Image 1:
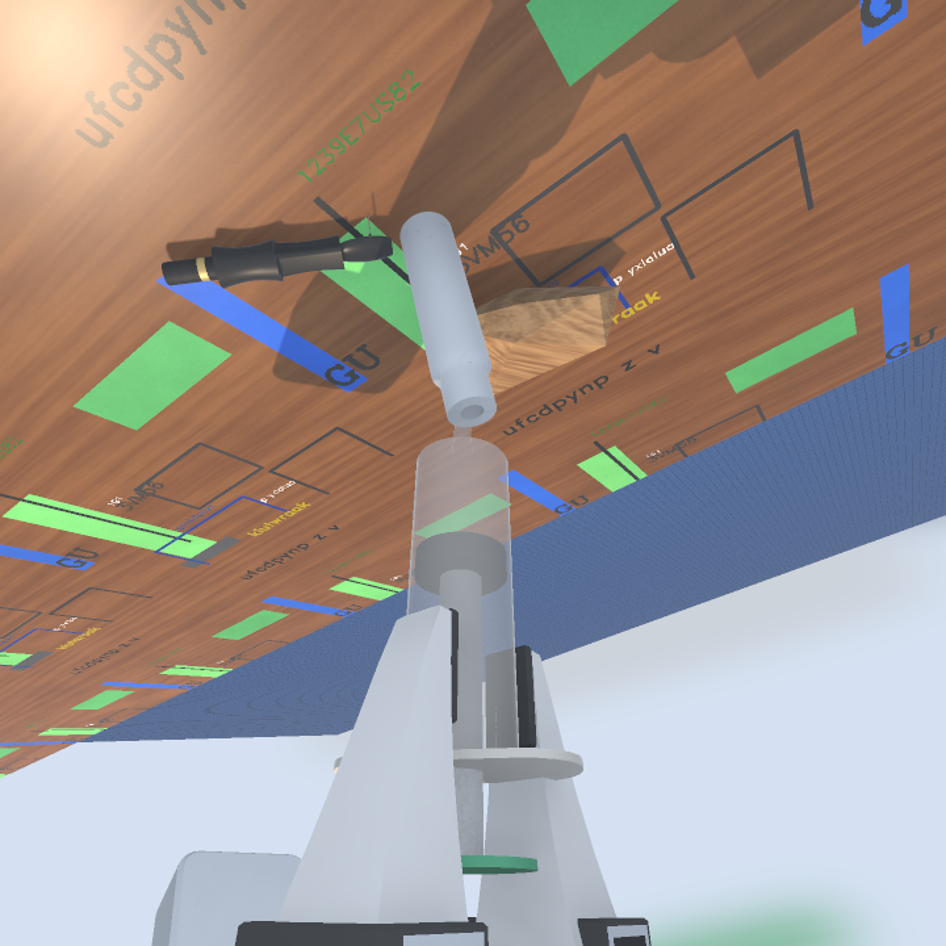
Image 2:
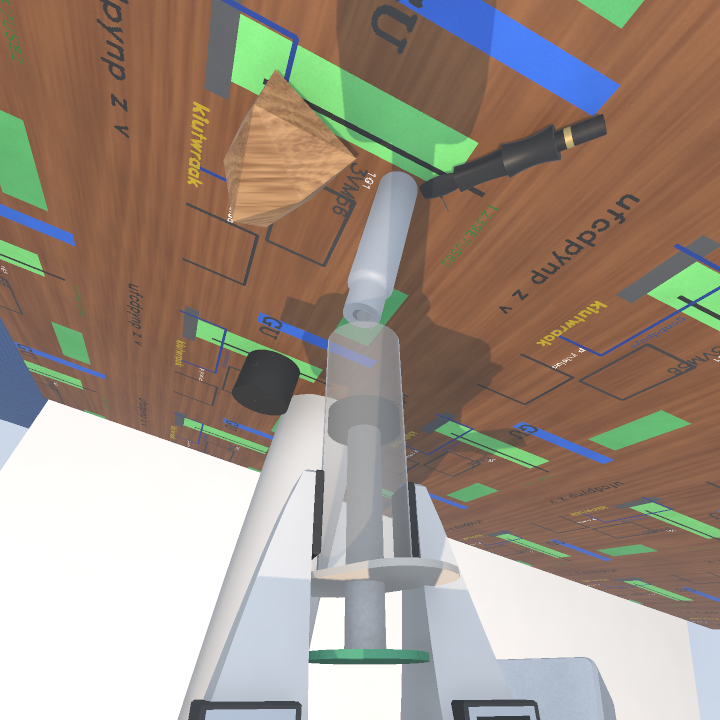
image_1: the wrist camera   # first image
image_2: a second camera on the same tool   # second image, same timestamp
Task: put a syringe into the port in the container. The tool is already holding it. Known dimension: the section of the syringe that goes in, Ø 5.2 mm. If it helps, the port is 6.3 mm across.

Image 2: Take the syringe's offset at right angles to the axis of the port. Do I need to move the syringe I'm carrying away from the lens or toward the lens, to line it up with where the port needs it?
I need to move it away from the lens.

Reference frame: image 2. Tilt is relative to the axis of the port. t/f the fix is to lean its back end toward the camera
false

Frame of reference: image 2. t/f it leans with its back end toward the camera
true

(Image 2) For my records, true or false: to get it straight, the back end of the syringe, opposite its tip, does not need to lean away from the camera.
False

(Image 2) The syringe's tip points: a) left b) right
a

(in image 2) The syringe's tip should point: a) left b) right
b

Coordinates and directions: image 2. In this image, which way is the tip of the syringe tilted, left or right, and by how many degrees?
Left, 12 degrees
